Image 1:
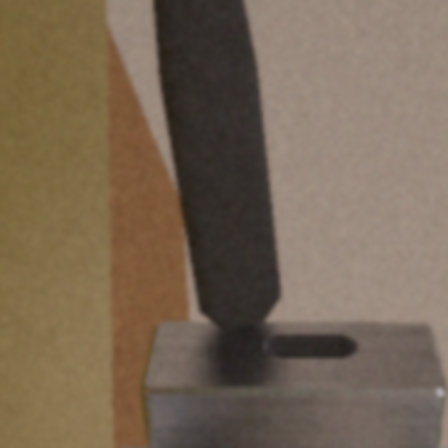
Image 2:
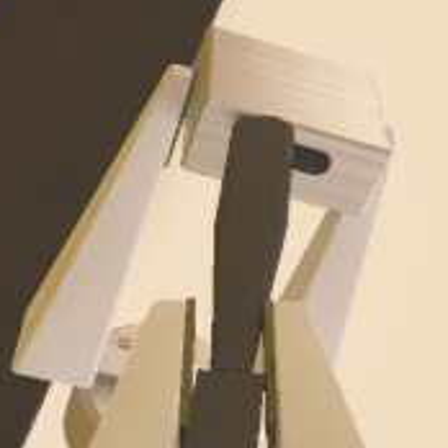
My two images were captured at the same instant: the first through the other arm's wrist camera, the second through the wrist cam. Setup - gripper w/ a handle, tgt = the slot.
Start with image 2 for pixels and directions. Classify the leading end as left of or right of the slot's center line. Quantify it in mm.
8.0 mm left
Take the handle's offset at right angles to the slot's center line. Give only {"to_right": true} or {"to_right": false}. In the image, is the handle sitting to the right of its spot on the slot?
{"to_right": false}
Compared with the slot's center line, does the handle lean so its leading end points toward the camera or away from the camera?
Away
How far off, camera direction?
11.2 mm too close to the camera.
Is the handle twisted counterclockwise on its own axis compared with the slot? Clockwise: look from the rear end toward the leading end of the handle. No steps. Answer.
Yes
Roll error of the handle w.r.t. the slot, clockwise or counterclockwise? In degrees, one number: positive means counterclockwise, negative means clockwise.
17
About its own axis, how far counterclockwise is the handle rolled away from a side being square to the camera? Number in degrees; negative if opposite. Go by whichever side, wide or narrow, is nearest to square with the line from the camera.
5
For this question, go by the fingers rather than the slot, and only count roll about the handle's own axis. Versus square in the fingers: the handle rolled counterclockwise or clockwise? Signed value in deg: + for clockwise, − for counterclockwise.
0
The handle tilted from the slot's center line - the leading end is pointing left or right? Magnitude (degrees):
5 deg right
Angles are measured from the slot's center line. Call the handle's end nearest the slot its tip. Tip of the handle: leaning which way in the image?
Right
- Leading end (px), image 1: [243, 320]
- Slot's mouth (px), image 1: [310, 346]
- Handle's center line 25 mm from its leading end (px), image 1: [224, 187]
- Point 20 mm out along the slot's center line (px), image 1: [312, 238]
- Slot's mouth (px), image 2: [300, 158]
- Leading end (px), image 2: [264, 122]
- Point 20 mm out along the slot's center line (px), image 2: [304, 205]
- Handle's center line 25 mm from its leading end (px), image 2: [256, 178]
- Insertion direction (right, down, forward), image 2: [0.02, -0.61, 0.79]
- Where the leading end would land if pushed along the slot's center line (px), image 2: [264, 121]
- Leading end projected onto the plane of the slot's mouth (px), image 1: [243, 323]
